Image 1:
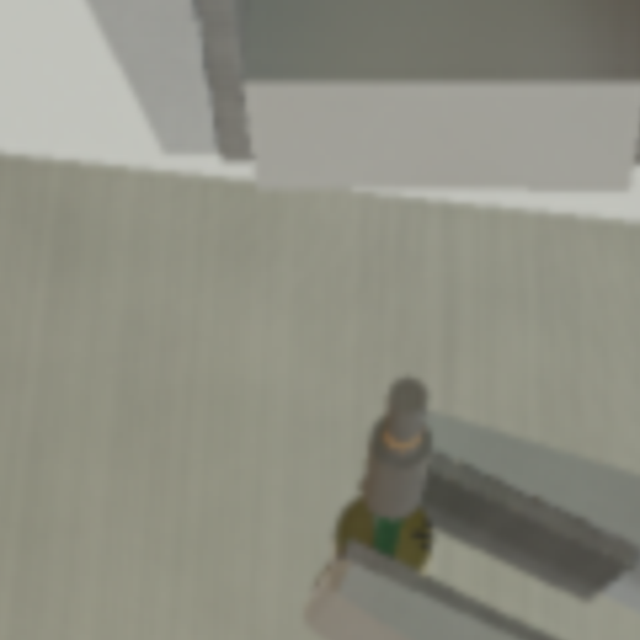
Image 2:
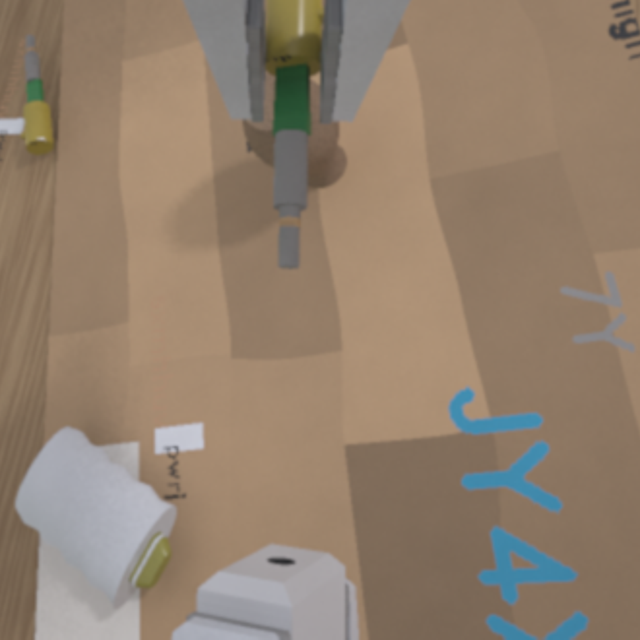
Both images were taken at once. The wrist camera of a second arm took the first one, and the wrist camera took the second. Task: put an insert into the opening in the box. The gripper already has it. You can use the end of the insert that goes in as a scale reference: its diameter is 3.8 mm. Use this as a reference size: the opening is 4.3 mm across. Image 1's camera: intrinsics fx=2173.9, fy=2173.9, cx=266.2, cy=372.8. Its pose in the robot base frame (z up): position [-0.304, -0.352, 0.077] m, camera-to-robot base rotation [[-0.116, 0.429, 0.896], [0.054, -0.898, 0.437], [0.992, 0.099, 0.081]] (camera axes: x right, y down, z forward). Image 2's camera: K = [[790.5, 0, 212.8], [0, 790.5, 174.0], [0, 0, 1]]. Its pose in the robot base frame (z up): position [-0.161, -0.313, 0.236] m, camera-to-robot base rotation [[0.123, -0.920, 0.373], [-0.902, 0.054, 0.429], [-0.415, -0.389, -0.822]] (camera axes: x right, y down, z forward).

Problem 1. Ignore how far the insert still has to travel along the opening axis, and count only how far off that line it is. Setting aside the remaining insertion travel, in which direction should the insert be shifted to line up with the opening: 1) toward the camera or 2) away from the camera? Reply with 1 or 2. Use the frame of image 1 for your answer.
1
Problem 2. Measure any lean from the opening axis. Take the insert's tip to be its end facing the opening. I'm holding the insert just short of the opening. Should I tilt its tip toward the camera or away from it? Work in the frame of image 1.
Away from the camera.
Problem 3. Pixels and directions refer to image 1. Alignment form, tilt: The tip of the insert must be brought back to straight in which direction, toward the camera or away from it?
The tip must be brought back 2° away from the camera.
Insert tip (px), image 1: (408, 394)
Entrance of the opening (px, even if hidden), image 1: (432, 123)
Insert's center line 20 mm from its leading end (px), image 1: (395, 472)
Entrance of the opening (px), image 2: (281, 561)
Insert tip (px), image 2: (288, 267)
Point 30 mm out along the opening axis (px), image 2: (286, 372)
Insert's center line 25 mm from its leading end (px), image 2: (291, 136)
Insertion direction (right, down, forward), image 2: [-0.05, 0.97, -0.22]
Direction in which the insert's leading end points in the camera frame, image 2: [-0.05, 0.95, -0.30]
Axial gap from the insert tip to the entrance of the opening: 48.3 mm
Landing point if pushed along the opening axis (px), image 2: (281, 557)
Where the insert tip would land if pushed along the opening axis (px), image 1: (405, 114)
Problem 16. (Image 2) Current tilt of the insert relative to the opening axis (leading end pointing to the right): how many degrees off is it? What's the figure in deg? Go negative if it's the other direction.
0
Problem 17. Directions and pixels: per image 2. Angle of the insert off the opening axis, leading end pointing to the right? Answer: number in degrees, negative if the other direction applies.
0
